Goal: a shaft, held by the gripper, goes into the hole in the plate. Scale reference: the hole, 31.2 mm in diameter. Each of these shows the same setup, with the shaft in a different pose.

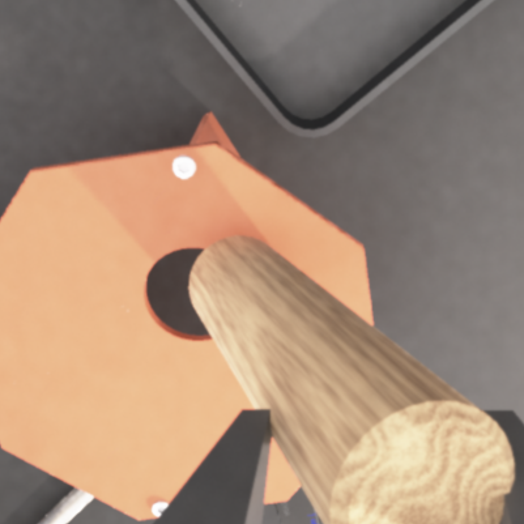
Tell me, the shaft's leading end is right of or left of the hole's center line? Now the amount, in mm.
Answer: Right, 11.1 mm
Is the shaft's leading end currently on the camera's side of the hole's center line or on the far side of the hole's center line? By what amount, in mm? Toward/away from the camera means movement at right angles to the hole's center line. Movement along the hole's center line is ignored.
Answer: Camera's side, 9.1 mm
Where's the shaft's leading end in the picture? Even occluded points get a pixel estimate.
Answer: (237, 282)

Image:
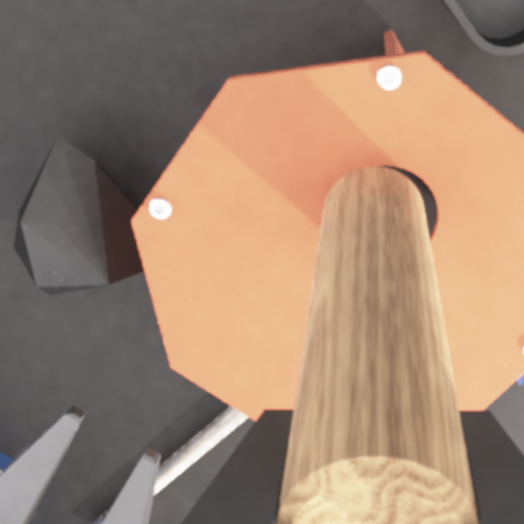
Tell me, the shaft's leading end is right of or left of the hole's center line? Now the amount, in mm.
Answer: Left, 3.0 mm
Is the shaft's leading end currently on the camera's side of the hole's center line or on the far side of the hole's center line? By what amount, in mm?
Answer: Camera's side, 1.8 mm
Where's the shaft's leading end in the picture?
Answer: (373, 212)
